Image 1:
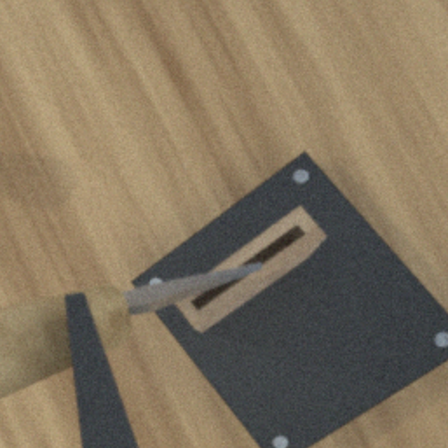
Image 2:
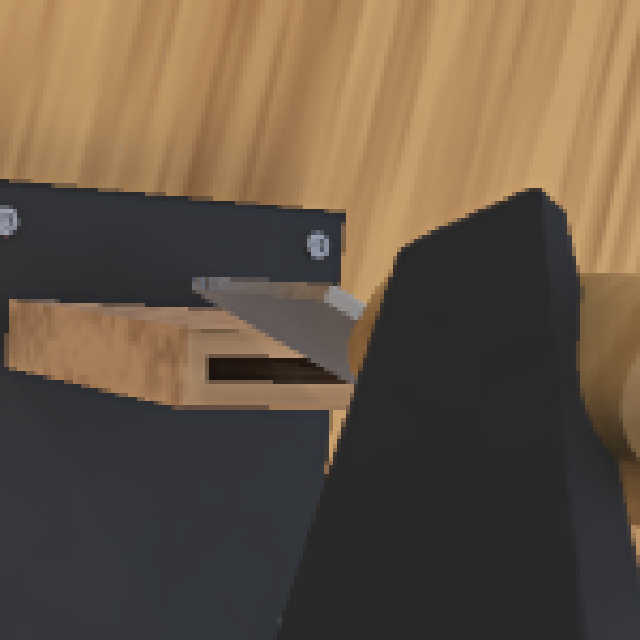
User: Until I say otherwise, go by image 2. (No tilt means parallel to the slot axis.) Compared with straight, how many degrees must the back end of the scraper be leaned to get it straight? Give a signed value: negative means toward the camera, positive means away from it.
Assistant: +20°
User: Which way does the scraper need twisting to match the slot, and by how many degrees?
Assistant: Counterclockwise, 27°
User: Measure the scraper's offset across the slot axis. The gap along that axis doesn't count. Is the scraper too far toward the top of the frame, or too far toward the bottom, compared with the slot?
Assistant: Too far toward the top
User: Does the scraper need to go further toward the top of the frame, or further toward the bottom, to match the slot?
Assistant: Further toward the bottom
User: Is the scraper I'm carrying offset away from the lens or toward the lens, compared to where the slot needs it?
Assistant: It's offset toward the lens.
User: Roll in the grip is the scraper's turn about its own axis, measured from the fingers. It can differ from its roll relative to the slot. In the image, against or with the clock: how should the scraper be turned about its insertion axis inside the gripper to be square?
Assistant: with the clock
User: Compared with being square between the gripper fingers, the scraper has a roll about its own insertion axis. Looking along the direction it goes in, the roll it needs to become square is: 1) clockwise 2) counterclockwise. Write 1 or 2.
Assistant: 1
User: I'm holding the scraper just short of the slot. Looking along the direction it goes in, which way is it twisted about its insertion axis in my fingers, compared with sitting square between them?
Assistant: Counterclockwise
